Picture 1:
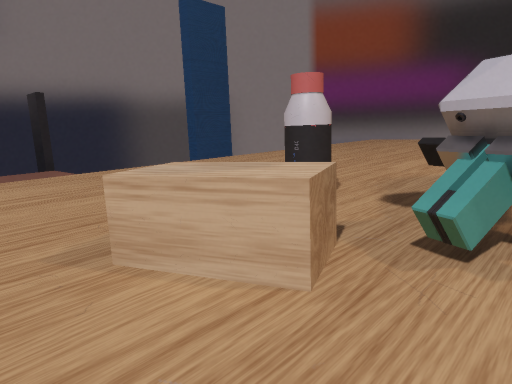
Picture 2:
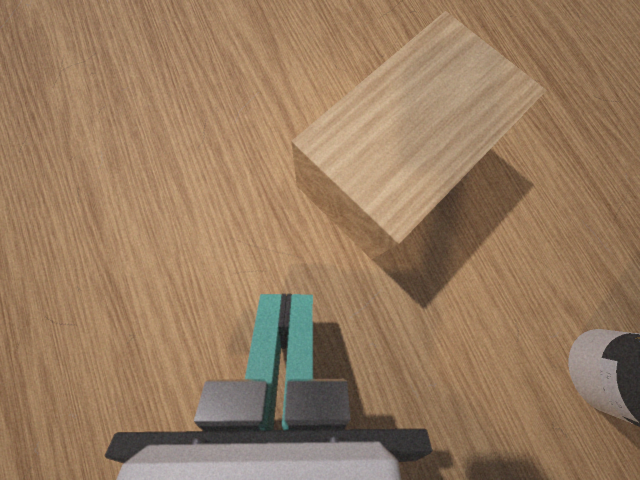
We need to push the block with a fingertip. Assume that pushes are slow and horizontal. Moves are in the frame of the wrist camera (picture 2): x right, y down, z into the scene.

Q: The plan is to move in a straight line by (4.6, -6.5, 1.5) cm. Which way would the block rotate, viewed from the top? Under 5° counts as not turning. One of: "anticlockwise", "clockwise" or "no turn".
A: no turn

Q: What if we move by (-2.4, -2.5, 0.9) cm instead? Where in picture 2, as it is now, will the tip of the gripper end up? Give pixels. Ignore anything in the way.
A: (242, 251)
